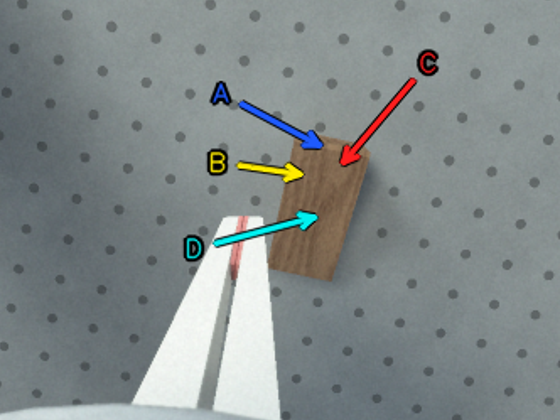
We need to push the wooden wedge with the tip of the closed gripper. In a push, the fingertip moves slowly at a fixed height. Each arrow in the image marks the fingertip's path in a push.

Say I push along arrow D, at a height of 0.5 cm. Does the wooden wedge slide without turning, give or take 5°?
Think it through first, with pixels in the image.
The push goes from [216, 243] to [314, 217].
In the image, it goes mostly right.
The center of mass is at [318, 192].
The push's line passes below the center of mass.
Pushing right, below the center of mass, turns it counterclockwise.
Answer: No
